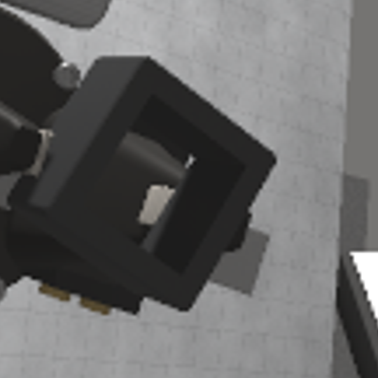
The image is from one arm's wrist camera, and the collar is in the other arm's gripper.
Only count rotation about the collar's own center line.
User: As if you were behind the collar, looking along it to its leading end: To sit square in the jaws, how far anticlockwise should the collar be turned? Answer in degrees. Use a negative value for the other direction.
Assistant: -14
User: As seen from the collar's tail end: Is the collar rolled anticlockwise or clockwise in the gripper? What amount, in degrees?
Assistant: anticlockwise, 14 degrees
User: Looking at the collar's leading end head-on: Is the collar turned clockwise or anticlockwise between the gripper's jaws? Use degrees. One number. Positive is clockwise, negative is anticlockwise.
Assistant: 14
